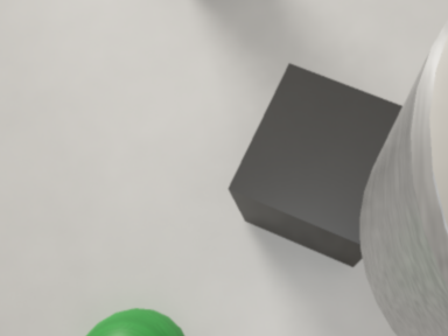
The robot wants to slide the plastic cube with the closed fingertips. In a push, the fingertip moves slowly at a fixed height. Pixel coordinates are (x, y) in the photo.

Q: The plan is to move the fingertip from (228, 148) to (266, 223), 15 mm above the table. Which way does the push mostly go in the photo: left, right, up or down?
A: down

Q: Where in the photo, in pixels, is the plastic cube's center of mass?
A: (323, 174)

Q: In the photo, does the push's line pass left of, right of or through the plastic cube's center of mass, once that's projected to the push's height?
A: Left of it

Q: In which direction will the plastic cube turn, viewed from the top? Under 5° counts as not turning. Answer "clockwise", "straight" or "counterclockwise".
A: counterclockwise
